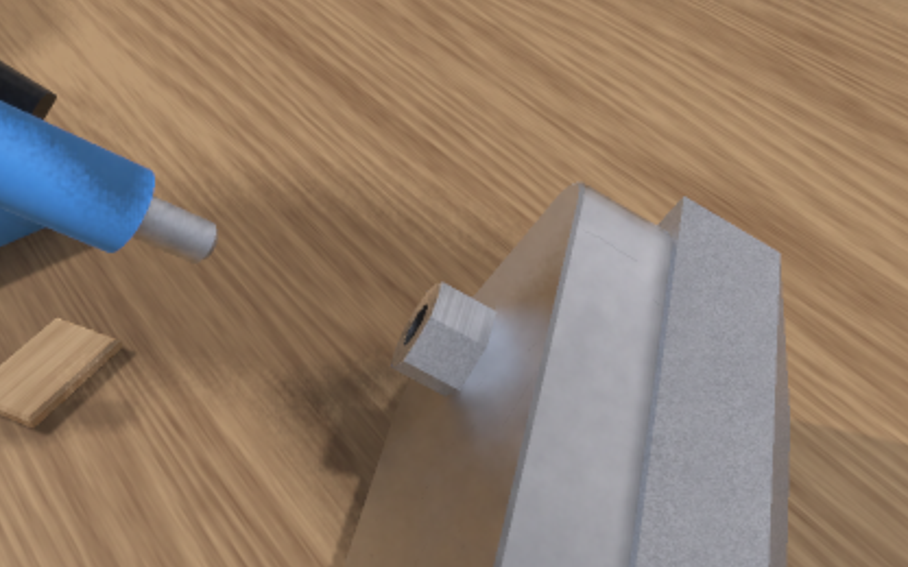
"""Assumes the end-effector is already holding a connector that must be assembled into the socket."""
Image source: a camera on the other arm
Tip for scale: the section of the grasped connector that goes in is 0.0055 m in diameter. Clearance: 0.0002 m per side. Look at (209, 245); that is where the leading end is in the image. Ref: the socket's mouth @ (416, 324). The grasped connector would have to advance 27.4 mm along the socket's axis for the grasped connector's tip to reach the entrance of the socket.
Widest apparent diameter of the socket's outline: 47 px
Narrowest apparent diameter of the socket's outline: 8 px
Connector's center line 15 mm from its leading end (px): (98, 197)
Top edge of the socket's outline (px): (427, 303)
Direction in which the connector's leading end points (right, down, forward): [0.70, 0.44, 0.57]
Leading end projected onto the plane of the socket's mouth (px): (401, 348)
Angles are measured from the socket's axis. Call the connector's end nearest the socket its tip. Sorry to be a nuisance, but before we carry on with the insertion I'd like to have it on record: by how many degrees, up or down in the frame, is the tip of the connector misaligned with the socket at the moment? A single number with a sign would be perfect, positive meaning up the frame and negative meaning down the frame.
+4.0°
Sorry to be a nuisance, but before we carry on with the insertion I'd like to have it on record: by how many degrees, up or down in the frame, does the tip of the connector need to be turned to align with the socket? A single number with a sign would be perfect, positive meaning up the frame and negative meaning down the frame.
-4.0°
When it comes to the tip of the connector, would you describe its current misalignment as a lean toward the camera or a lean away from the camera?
Away
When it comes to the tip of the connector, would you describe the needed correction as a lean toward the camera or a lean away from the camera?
Toward
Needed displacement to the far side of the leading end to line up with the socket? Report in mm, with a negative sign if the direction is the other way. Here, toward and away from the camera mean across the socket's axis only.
-0.6
